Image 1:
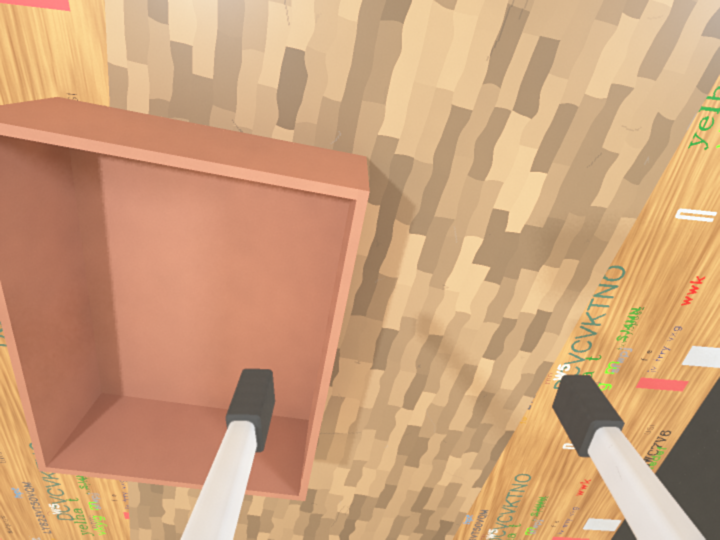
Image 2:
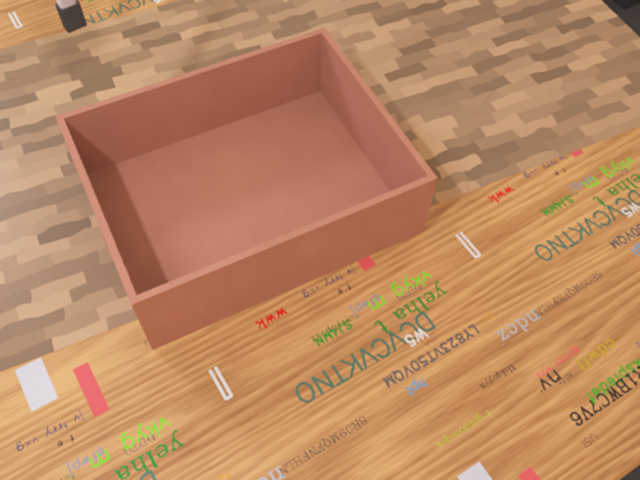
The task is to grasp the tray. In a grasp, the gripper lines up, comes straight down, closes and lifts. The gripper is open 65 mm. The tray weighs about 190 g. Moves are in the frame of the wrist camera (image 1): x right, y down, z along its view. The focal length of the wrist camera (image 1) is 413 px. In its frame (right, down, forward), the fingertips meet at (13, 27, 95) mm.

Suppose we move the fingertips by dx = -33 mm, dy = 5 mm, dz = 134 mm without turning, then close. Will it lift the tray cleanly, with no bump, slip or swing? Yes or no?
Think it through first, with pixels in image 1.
Open fingertips: (265, 327) and (382, 330)
Their height above the table: 15 mm
Way in: clear.
The fingers overlap it by 42 mm from their tips.
Width at the pads: 5 mm
Once gripped, the pads press on it about 5° from head-on.
Weight: about 190 g
Center of mass: (200, 311), 69 mm horizontally from the middle of where it's gripped
The pads can hold that.
Answer: Yes
